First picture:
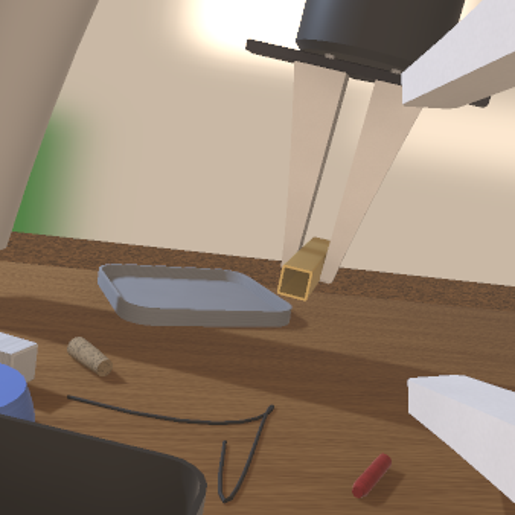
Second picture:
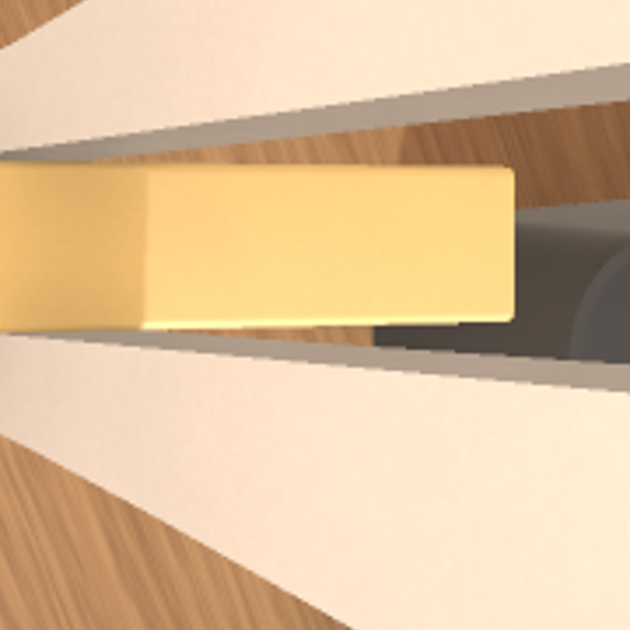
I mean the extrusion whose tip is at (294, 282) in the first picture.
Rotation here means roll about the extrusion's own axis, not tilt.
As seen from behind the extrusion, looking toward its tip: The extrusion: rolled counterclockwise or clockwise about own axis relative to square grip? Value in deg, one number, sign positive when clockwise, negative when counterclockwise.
3
